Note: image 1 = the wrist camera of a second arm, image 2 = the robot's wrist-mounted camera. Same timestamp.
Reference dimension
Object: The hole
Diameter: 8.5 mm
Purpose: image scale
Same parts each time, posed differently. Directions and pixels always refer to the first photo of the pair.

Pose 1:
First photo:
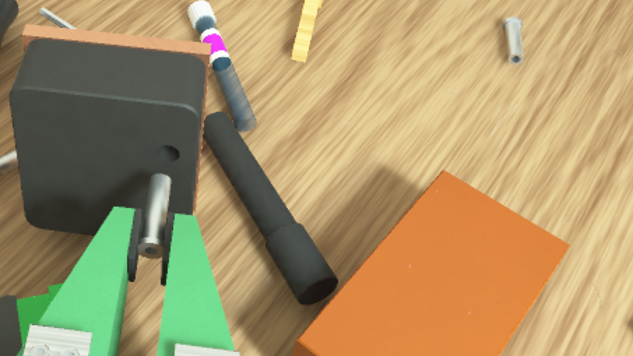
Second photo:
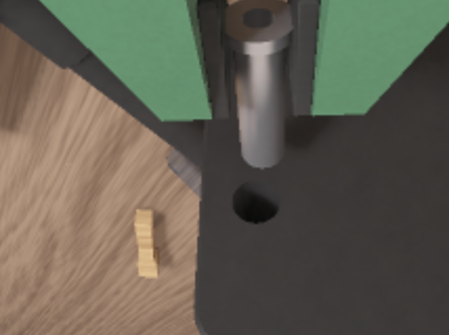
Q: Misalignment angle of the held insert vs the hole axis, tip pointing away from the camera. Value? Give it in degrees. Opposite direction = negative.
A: -3
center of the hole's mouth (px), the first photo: (167, 153)

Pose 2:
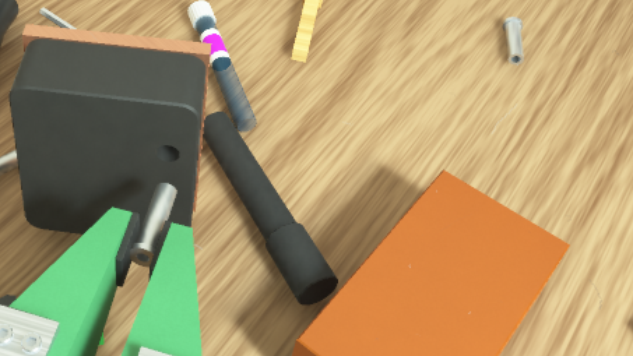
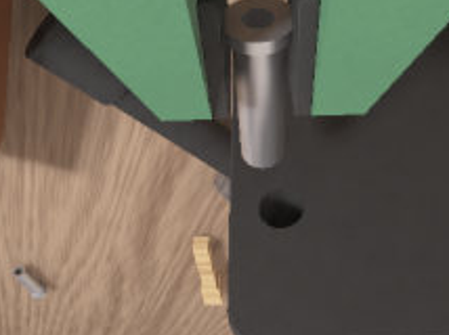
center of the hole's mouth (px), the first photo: (167, 153)
